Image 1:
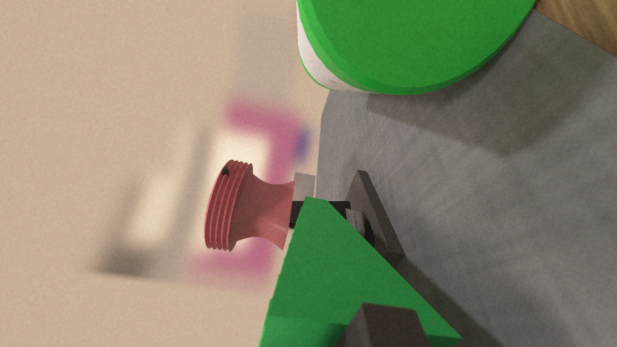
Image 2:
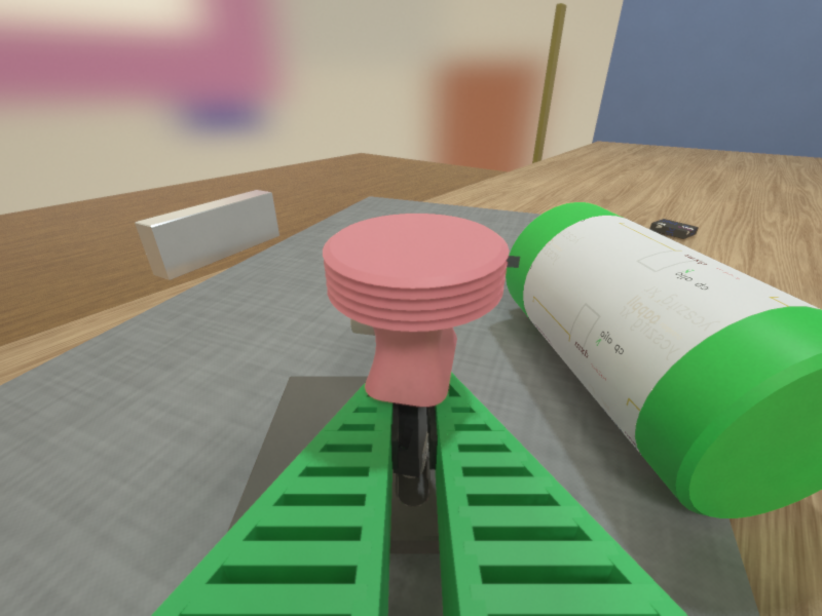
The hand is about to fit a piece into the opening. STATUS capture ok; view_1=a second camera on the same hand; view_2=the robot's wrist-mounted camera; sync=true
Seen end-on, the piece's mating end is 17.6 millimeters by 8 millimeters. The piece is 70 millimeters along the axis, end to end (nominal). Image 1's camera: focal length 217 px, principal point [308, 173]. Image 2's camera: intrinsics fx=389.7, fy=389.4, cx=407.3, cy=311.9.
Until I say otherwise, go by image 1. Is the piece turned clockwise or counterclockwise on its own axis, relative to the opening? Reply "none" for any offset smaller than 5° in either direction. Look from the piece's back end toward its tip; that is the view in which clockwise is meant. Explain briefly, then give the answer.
Across its tip, its midline runs from [358, 212] to [362, 240]
Matched to the opening, that would run from [357, 214] to [364, 238]
So it's rolled about 12° clockwise
So: Clockwise
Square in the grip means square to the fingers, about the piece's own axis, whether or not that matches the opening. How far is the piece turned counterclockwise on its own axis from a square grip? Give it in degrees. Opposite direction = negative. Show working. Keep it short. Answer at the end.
Across its tip, its midline runs from [358, 212] to [362, 240]
Square in the fingers, that would run from [357, 214] to [364, 238]
So it's rolled about 12° clockwise
So: -12
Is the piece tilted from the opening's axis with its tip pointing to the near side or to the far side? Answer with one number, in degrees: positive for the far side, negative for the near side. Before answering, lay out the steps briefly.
If it were straight, the piece would be seen about 68° from end-on
It's seen about 68° from end-on
Its back end leans 68 - 68 = 0°
So: 0
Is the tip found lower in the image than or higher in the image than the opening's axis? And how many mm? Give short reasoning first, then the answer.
Tip at [360, 225], opening at [367, 235]
Gap along the axis ≈ 2.4 mm
Pushed straight in, it lands at [365, 226]
Its miss has a component of 8.3 px toward the top of the picture
Scale that way ≈ 2.04 px/mm
Offset = 8.3 / 2.04 = 4.1 mm
So: 4.1 mm higher
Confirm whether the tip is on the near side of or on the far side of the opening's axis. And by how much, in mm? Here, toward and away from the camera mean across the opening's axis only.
3.9 mm to the far side
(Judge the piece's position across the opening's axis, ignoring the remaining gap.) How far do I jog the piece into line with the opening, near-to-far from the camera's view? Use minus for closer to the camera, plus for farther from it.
-3.9 mm
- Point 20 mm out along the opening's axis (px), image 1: [328, 228]
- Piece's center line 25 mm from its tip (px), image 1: [313, 217]
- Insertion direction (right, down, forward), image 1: [0.97, 0.19, 0.11]
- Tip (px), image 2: [414, 454]
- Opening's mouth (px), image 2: [413, 475]
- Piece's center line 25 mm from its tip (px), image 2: [414, 394]
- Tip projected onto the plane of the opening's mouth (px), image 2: [414, 460]
